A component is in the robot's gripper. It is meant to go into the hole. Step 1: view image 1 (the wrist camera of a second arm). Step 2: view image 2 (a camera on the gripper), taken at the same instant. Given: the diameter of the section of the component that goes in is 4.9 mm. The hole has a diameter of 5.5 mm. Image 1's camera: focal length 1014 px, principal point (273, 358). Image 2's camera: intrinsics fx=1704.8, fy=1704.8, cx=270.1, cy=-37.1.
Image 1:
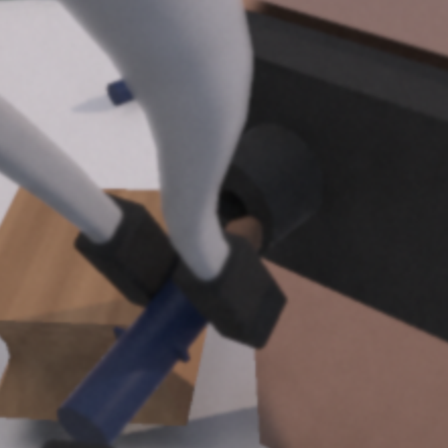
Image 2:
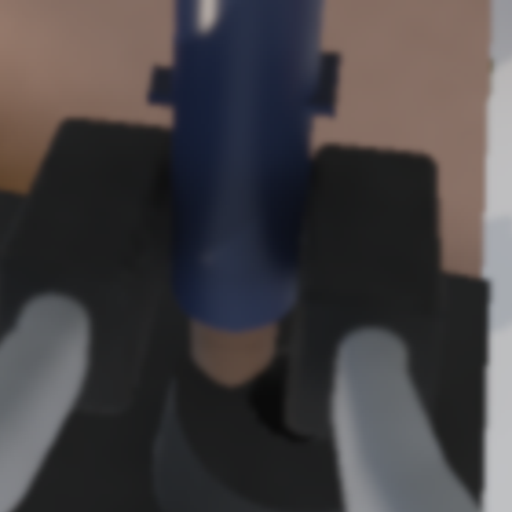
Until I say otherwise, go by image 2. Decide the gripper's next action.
Tilt the component's rear end 9° to the right and 6° nearer to the camera, pivoting on its tip. Move the component 4 mm to the right. Then slide it straight in.
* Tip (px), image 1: (253, 225)
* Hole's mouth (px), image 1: (231, 208)
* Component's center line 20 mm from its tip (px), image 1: (168, 327)
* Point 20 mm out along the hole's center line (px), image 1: (124, 284)
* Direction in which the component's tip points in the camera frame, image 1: [0.50, -0.68, 0.53]
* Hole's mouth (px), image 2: (296, 394)
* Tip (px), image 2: (231, 366)
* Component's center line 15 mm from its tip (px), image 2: (239, 198)
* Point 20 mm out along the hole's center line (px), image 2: (366, 214)
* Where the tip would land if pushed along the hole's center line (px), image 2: (230, 368)
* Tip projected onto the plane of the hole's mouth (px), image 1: (254, 224)
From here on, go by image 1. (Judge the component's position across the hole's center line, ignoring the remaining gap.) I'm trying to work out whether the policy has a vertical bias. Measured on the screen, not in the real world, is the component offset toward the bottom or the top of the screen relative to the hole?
Bottom
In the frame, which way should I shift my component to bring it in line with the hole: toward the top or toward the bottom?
top
